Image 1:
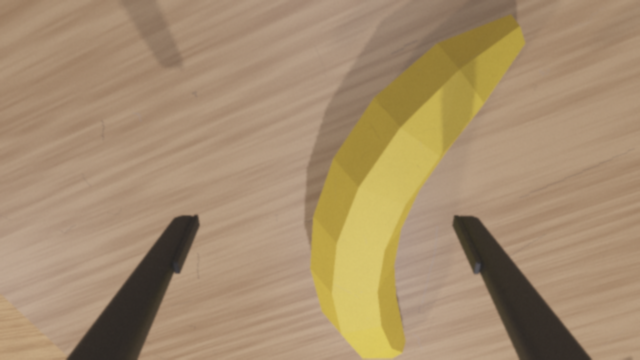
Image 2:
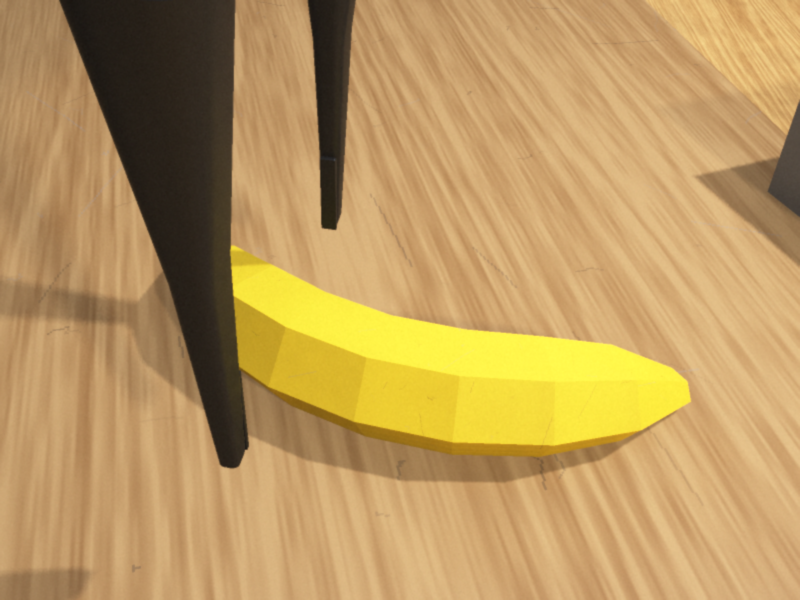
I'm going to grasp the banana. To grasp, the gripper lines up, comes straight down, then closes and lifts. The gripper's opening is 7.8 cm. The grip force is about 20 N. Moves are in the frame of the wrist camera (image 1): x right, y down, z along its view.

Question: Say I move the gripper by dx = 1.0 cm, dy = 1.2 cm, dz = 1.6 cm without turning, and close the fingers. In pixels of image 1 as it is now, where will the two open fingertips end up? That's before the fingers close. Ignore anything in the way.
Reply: [242, 251] and [467, 251]

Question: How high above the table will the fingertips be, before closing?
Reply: 3.3 cm

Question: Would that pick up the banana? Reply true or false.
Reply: false
